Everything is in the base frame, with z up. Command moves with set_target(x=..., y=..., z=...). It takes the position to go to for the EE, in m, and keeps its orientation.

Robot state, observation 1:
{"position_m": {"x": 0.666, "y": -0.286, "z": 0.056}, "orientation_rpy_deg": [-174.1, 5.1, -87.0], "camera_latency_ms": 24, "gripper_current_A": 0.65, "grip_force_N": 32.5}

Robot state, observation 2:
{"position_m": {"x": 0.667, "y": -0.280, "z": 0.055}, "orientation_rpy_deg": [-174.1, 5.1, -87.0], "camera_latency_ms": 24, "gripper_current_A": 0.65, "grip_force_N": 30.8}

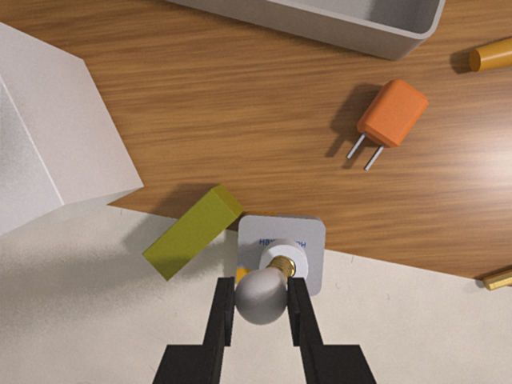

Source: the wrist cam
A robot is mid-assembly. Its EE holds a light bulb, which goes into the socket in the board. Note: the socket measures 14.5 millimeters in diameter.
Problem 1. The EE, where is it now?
{"x": 0.667, "y": -0.280, "z": 0.055}
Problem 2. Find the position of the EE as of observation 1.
{"x": 0.666, "y": -0.286, "z": 0.056}
